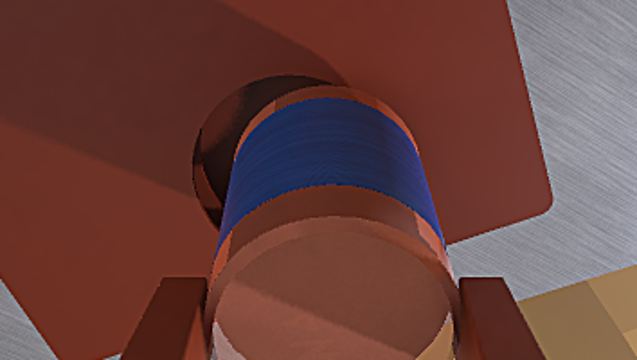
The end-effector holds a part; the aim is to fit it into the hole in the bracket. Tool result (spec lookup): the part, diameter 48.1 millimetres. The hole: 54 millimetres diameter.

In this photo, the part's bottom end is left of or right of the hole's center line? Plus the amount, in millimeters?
Right, 8.9 mm

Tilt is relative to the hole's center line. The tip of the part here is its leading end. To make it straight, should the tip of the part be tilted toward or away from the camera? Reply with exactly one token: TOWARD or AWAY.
AWAY

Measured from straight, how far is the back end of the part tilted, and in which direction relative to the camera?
2°, away from the camera

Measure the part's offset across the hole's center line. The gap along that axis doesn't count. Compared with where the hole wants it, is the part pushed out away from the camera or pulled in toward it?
Pulled in

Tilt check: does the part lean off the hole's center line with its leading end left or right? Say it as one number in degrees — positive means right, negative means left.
-1

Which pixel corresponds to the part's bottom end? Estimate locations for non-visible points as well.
x=326, y=175

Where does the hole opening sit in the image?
x=292, y=176

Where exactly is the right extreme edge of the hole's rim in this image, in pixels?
x=392, y=181

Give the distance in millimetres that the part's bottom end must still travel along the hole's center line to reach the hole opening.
7.3 mm

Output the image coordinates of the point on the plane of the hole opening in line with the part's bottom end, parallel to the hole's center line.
x=326, y=164

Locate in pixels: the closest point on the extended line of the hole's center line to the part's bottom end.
x=291, y=187

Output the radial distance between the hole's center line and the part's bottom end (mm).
9.7 mm
